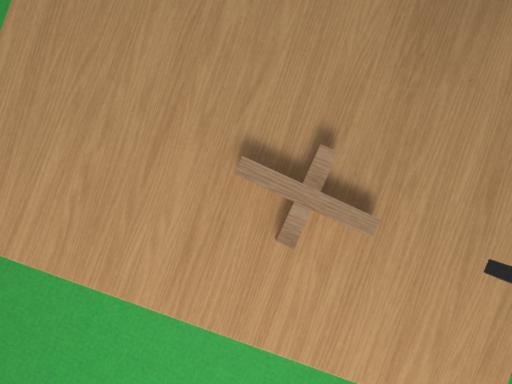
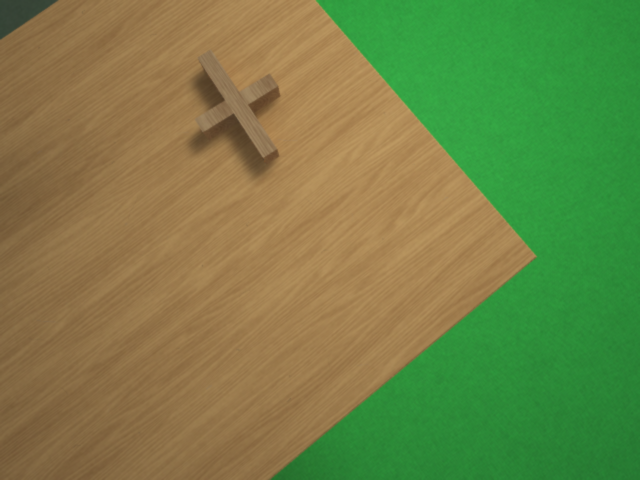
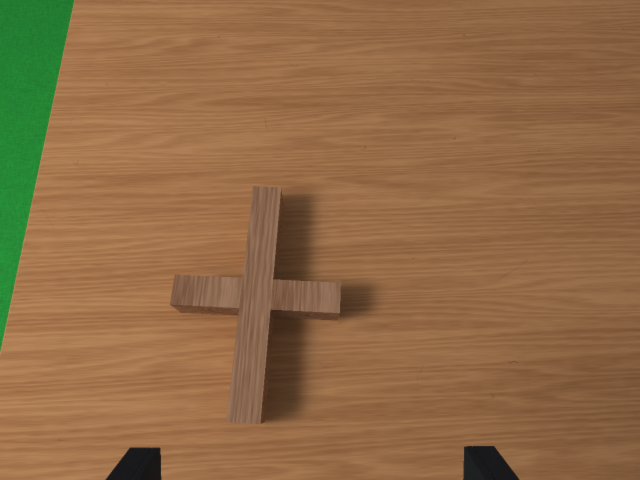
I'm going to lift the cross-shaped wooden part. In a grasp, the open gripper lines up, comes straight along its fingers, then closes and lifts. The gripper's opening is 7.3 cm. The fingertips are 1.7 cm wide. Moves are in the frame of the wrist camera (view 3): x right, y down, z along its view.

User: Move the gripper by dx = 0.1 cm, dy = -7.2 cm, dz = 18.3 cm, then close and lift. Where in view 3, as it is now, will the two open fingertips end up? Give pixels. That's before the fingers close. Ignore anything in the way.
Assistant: (262, 218) and (374, 219)

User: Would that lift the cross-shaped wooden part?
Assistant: No
